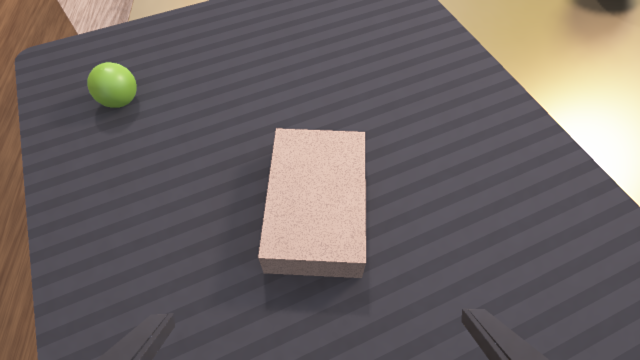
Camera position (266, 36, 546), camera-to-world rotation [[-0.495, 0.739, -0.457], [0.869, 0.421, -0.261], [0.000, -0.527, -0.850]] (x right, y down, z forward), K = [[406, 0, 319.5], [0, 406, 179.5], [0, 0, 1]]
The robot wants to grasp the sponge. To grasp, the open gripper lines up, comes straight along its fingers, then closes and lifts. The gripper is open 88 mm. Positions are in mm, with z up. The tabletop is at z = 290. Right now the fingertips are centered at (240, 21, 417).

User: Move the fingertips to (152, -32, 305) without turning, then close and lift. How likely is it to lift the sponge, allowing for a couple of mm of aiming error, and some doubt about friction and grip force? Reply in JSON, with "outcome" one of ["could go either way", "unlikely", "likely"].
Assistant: {"outcome": "likely"}

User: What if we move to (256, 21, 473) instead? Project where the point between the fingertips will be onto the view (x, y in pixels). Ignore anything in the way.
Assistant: (273, 318)

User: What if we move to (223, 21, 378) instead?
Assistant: (339, 302)
